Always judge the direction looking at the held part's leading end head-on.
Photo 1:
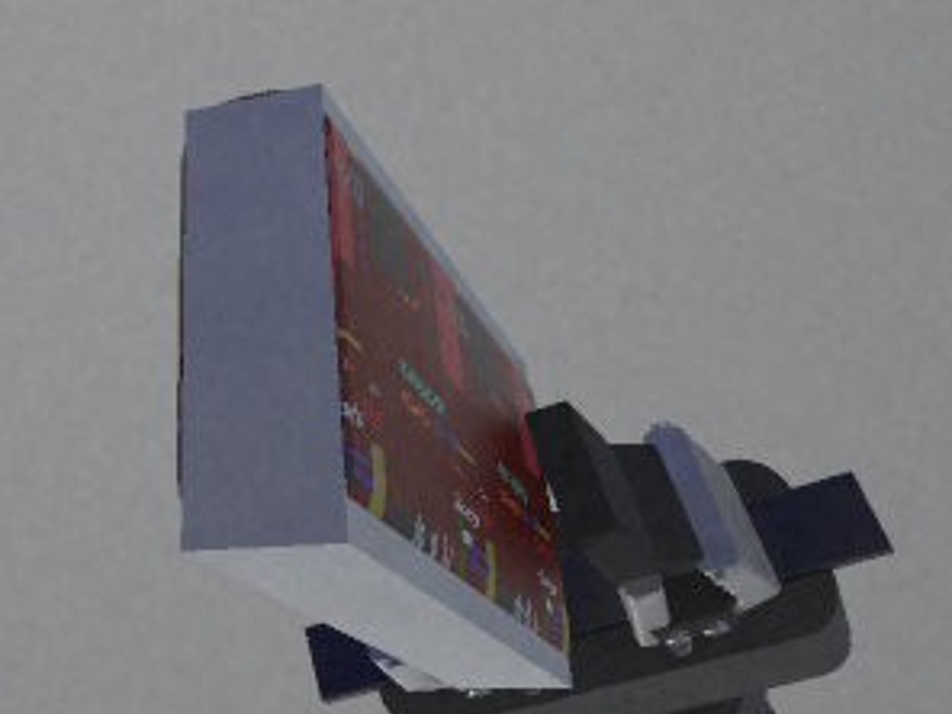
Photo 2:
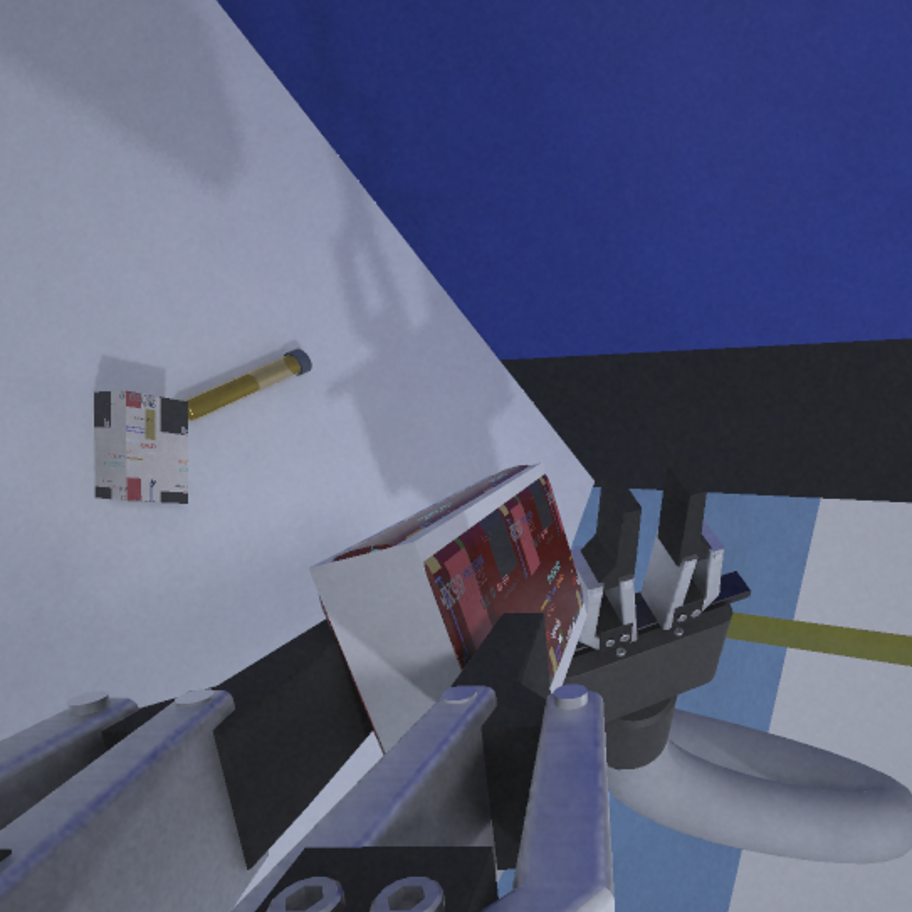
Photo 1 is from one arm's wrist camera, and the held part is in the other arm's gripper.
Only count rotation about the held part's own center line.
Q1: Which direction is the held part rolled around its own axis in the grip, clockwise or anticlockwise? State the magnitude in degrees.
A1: Clockwise, 13°
